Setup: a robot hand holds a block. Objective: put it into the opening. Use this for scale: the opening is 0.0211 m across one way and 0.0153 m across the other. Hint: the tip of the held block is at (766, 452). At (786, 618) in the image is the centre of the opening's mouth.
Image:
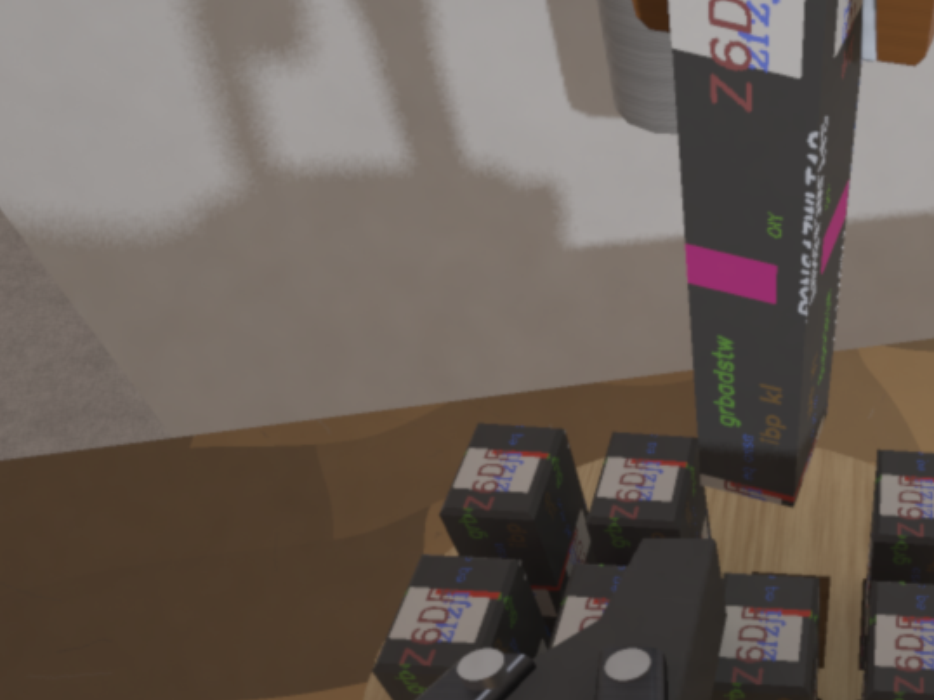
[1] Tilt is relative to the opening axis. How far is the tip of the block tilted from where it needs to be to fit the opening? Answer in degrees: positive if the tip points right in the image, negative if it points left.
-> -3°

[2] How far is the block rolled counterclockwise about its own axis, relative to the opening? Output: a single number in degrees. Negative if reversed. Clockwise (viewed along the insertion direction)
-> -10

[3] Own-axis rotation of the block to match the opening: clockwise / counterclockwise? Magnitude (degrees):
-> 10 degrees counterclockwise

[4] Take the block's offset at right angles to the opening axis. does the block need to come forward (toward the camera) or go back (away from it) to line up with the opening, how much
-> forward, 1.5 mm

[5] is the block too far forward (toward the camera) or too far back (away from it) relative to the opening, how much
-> too far back, 1.5 mm
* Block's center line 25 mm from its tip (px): (769, 319)
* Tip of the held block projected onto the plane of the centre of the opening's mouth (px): (774, 612)
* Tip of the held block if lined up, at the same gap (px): (781, 459)
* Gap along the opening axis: 41.1 mm

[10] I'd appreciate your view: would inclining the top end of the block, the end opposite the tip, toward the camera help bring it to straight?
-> No
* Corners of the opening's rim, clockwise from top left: (752, 571), (831, 576), (824, 668), (738, 663)

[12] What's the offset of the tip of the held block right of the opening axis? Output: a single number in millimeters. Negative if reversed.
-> -2.3

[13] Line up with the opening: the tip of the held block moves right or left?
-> Right

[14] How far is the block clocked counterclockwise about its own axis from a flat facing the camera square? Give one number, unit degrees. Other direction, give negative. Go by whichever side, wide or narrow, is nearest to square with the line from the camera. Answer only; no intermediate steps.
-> -15
